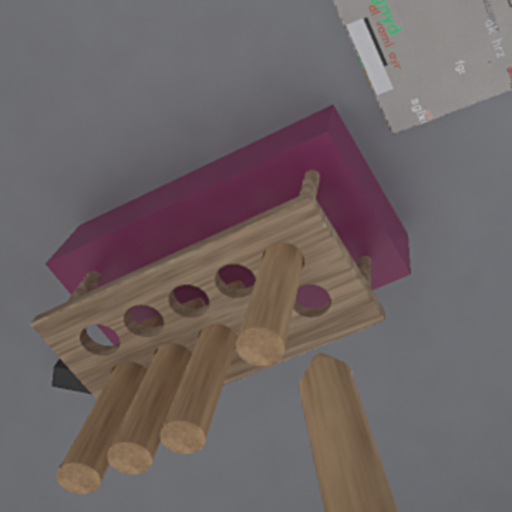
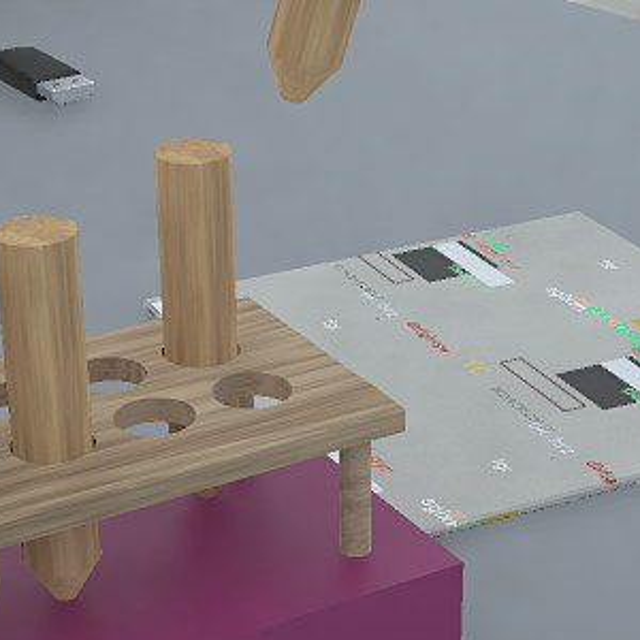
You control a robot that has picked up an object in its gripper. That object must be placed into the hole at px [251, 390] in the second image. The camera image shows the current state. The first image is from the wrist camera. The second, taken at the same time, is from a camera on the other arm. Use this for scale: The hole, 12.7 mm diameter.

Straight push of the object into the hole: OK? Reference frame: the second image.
No. Swing the object's rear end 17° to the left and 5° toward the viewer, pivoting on its tip. Shift the object 7.0 mm to the left and 18.1 mm toward the viewer. Then slide it straight in.
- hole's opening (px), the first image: [310, 301]
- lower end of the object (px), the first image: [319, 359]
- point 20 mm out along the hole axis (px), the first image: [301, 351]
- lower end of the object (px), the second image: [291, 99]
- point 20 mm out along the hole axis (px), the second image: [248, 270]
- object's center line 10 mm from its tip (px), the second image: [309, 36]
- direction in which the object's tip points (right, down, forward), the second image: [-0.28, 0.87, 0.41]
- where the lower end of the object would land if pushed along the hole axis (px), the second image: [294, 339]
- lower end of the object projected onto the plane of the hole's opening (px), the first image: [334, 252]
